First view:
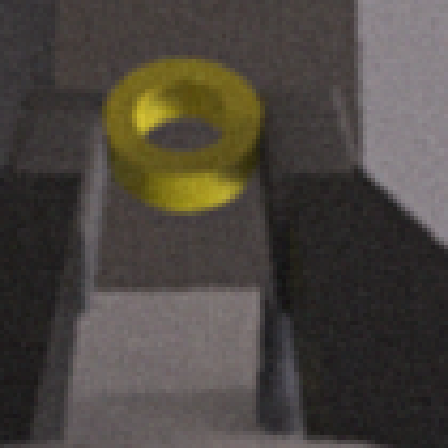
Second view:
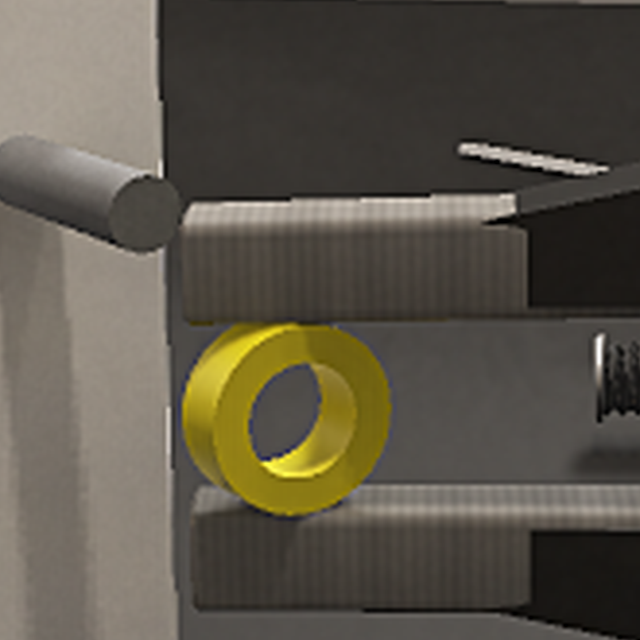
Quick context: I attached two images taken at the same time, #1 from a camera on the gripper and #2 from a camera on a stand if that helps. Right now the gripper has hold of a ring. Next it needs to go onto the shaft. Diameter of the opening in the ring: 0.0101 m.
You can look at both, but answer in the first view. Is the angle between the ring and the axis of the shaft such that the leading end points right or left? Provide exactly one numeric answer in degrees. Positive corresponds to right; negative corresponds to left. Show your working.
Leading end at (182, 151)
10 mm back along its center line: (182, 90)
If it were straight, that would be at (182, 90)
The difference has a component of 0.1 px left
At about 9.59 px/mm, that's 0.1 / 9.59 = 0.0 mm
Its rear end leans asin(0.0 / 10) = 0° that way
=> 0
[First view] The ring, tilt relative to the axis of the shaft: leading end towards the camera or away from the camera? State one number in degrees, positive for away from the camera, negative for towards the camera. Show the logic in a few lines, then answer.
Leading end at (182, 151)
10 mm back along its center line: (182, 90)
If it were straight, that would be at (182, 90)
The difference has a component of 0.8 px away from the camera
At about 7.16 px/mm, that's 0.8 / 7.16 = 0.1 mm
Its rear end leans asin(0.1 / 10) = 1° that way, so its leading end points towards the camera
=> -1
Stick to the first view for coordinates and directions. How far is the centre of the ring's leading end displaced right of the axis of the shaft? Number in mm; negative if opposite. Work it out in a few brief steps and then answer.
Leading end at (182, 151), shaft at (292, 287)
Gap along the axis ≈ 24.2 mm
Pushed straight on, it lands at (183, 282)
Its miss has a component of 109.7 px left
Scale that way ≈ 8.51 px/mm
Offset = 109.7 / 8.51 = 12.9 mm
=> -12.9
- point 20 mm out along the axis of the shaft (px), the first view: (300, 181)
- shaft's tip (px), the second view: (145, 214)
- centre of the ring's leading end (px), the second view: (268, 405)
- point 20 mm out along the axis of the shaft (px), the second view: (250, 251)
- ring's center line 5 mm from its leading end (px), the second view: (296, 418)
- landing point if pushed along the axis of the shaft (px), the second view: (141, 349)
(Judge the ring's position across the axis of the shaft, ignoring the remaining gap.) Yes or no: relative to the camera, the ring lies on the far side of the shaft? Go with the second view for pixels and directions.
Yes
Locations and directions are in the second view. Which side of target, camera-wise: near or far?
Far.
